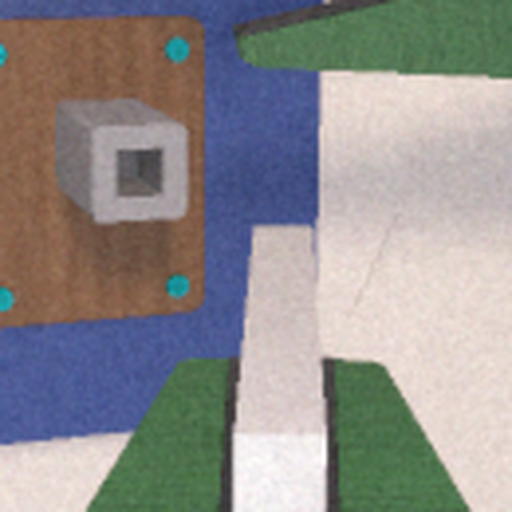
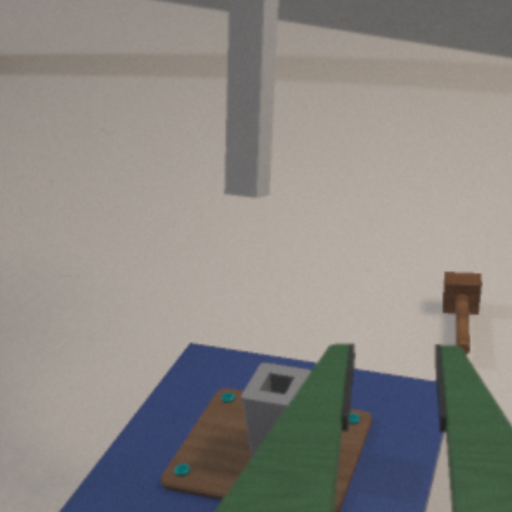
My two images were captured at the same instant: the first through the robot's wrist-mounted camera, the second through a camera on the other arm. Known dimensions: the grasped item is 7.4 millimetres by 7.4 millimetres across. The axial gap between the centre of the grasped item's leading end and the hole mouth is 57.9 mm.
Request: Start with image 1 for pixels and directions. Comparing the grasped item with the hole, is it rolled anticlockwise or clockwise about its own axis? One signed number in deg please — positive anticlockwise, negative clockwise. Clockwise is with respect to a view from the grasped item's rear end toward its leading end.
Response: 0
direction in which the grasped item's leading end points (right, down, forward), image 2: [-0.10, 0.95, 0.30]
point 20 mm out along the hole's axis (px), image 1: (175, 198)
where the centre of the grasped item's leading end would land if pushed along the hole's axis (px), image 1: (159, 171)
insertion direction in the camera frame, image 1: [-0.34, -0.26, 0.90]
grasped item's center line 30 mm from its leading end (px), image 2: (252, 48)

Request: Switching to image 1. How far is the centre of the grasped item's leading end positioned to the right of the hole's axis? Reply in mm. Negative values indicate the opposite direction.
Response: 3.2
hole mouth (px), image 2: (277, 383)
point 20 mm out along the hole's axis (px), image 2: (269, 325)
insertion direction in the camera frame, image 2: [-0.01, 0.80, 0.60]
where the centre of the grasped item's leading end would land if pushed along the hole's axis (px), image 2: (273, 391)
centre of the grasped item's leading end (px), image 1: (282, 255)
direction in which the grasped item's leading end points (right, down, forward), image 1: [0.00, -0.26, 0.97]
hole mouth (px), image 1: (140, 173)
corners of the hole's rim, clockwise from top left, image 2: (269, 372), (294, 376), (285, 394), (258, 390)

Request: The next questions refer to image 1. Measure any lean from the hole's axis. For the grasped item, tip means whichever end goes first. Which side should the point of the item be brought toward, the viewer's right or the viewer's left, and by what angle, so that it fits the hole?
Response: The viewer's left, 20°

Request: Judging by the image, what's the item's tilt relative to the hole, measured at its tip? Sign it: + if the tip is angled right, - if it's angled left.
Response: 20°
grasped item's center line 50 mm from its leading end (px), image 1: (281, 369)
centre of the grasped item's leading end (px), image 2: (247, 194)
